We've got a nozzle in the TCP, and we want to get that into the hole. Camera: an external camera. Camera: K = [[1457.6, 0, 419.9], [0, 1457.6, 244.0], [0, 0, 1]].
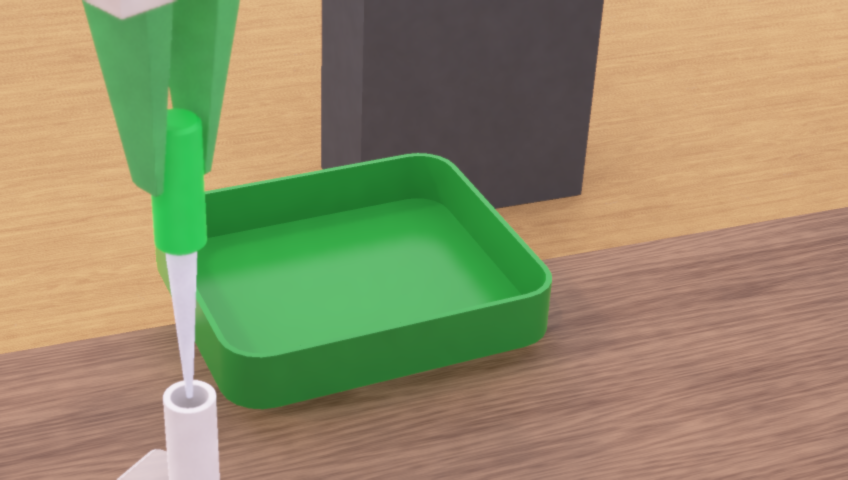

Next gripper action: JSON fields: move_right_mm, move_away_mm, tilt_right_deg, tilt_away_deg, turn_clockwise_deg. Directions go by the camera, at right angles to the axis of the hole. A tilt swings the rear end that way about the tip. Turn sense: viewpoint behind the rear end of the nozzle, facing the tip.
{"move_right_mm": 0.0, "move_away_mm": 0.0, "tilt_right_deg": 0, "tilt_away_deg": 0, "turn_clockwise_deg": 0}

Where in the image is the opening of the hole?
(189, 396)

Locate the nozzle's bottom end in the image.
(189, 395)

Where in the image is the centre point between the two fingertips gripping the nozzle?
(172, 180)

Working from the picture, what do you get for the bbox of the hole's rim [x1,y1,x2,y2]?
[169, 384, 209, 408]

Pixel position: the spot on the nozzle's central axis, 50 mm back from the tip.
(181, 247)

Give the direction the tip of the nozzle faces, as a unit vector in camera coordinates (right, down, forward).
[-0.04, 0.84, 0.54]

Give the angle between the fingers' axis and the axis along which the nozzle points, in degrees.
0.0°

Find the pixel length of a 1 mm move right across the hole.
3.6

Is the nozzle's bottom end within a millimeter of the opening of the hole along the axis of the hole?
yes

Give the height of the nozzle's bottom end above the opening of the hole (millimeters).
0.2 mm

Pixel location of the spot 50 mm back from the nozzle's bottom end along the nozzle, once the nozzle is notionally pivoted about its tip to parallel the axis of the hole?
(181, 247)

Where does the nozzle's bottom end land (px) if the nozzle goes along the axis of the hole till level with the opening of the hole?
(189, 396)

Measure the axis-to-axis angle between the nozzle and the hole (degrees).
0.0°
